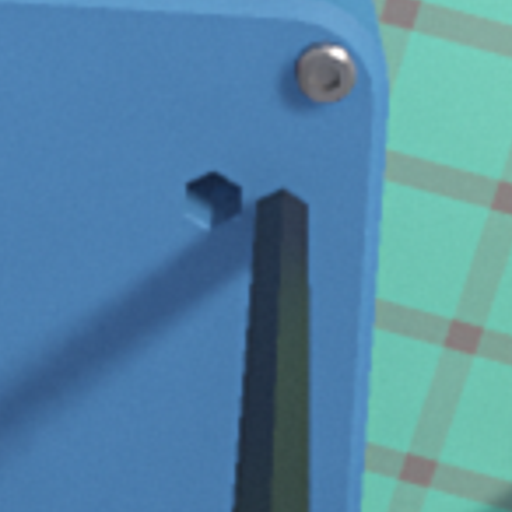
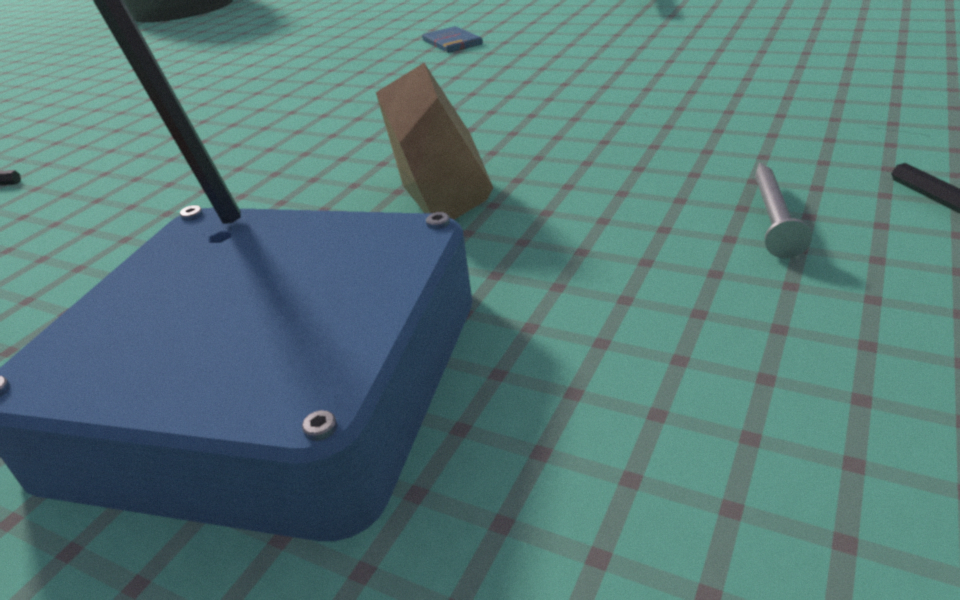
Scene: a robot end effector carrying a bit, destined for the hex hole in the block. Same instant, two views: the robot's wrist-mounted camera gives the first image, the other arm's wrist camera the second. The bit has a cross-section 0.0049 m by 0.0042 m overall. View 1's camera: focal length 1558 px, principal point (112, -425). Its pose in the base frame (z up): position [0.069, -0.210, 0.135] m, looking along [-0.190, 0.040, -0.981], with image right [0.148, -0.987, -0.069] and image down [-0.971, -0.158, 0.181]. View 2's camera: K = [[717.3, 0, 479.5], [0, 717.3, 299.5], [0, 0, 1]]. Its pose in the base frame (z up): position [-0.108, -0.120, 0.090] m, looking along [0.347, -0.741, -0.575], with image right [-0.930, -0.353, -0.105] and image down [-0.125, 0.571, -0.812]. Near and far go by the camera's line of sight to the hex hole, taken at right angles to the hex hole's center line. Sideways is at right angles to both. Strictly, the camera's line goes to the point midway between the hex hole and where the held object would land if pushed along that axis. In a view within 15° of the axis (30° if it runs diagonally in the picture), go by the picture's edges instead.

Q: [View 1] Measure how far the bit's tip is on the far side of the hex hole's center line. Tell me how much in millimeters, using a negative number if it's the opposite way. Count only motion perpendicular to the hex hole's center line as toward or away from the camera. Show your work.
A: View 1: tip at (282, 215), hex hole at (212, 200)
View 2: tip at (232, 219), hex hole at (220, 237)
Let g be the gap along the axis, d the offset away from view 1's camera, and s the offset to the right in view 1
s ≈ 5.6 mm
In view 1 it looks 0.9 mm out along the axis: 0.53 g + 0.85 d - 0.03 s = 0.9
In view 2 it looks 2.9 mm out along the axis: 0.9 g - 0.25 d + 0.36 s = 2.9
Solving: g = 1.1 mm, d = 0.5 mm
Answer: 0.5
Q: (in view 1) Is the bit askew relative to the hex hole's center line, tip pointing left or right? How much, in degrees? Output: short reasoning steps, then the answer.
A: Tip at (282, 215)
30 mm back along its center line: (274, 419)
If it were straight, that would be at (300, 499)
The difference has a component of 24.2 px left
At about 16.3 px/mm, that's 24.2 / 16.3 = 1.5 mm
Its tail end leans asin(1.5 / 30) = 3° that way, so its tip points right
Answer: 3° right
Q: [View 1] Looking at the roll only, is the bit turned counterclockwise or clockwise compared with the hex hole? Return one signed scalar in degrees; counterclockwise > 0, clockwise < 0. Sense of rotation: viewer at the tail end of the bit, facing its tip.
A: 0
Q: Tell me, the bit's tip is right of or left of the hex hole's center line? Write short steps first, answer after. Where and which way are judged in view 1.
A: Tip at (282, 215), hex hole at (212, 200)
Gap along the axis ≈ 1.2 mm
Pushed straight in, it lands at (281, 207)
Its miss has a component of 69.0 px right
Scale that way ≈ 12.31 px/mm
Offset = 69.0 / 12.31 = 5.6 mm
Answer: right
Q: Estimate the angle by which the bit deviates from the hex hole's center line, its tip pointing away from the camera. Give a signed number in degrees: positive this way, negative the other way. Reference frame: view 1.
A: 10
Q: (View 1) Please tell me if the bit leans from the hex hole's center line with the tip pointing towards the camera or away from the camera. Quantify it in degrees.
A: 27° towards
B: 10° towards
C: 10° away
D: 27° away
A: C
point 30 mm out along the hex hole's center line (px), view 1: (209, 475)
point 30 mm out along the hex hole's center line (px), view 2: (170, 99)
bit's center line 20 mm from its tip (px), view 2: (185, 135)
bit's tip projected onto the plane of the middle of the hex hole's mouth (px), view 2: (234, 223)
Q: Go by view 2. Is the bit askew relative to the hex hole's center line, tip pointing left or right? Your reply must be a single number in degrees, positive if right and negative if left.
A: 10
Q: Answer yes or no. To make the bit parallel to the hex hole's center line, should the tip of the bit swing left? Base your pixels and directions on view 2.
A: yes
